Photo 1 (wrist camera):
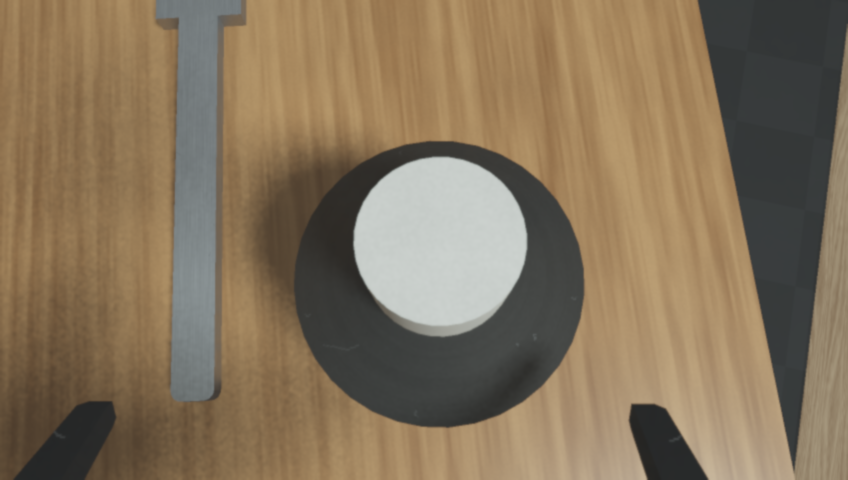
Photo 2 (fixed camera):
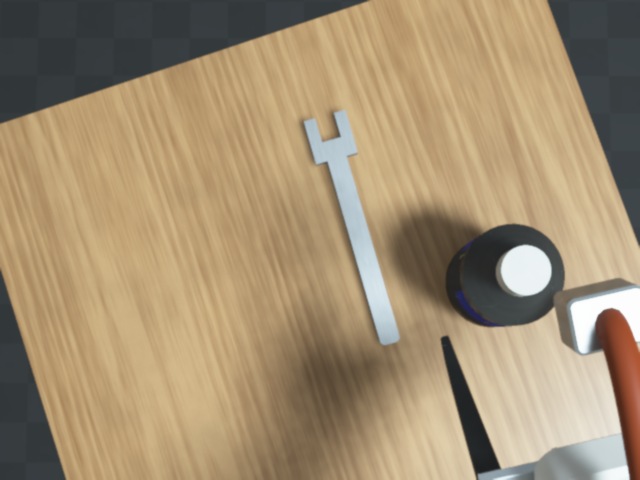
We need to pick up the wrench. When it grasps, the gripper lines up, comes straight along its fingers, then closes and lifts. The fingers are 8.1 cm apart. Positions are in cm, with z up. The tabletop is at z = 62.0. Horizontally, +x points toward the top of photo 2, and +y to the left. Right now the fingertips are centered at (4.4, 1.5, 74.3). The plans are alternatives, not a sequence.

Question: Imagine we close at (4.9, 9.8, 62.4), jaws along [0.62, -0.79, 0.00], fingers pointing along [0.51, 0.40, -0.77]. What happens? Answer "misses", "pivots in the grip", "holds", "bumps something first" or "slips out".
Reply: pivots in the grip

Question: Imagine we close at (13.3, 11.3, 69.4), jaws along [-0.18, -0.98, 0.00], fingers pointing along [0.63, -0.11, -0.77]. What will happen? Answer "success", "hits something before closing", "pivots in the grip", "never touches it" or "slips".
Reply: never touches it

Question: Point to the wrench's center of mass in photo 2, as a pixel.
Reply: (354, 218)

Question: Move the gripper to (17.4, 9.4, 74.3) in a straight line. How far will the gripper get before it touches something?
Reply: All the way

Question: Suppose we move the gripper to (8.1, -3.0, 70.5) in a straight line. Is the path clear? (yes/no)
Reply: no

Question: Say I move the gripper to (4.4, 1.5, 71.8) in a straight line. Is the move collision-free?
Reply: Yes.
